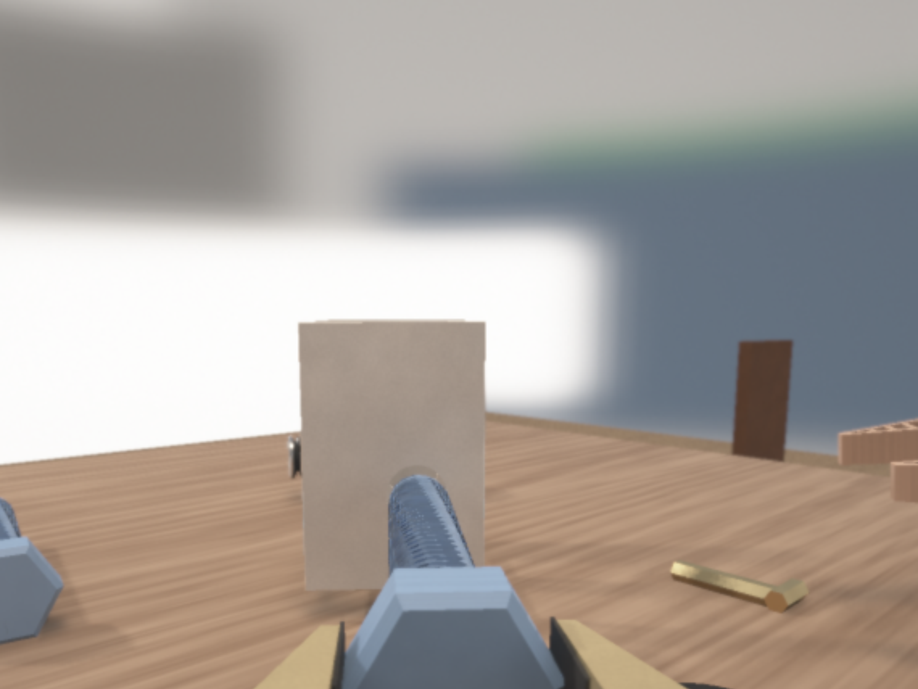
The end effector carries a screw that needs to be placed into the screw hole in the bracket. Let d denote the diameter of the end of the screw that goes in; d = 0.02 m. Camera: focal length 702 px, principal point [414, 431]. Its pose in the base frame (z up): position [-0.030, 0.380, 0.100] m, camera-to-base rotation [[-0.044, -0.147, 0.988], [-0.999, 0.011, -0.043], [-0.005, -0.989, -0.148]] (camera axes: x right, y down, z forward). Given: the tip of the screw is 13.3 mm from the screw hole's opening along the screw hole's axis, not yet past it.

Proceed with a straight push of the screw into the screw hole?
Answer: Yes. It's lined up and straight, so slide it straight in.
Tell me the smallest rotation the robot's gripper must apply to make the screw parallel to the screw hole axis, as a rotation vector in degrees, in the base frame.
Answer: [0, 0, 0]
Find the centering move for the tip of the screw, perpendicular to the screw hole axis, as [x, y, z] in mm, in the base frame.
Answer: [0.0, 0.0, -0.2]
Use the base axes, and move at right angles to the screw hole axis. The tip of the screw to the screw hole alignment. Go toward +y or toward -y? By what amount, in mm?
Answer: 0.0 mm
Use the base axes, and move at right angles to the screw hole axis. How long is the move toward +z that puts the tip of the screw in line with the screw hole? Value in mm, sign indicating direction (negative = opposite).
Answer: -0.2
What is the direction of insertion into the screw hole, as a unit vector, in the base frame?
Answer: [1.00, 0.00, 0.00]
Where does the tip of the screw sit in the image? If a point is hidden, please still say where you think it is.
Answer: [418, 504]
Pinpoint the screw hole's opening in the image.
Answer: [416, 494]
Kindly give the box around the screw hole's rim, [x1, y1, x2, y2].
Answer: [386, 465, 446, 523]
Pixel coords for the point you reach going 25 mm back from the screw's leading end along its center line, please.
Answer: [422, 526]
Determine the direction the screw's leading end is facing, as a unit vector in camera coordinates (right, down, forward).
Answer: [-0.04, -0.15, 0.99]
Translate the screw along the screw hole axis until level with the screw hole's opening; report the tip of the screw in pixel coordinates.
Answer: [416, 494]
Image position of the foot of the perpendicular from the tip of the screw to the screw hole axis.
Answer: [418, 504]
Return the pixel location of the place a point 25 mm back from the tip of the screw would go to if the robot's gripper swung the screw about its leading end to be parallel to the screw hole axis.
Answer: [423, 526]
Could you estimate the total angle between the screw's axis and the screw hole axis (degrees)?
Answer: 0.1
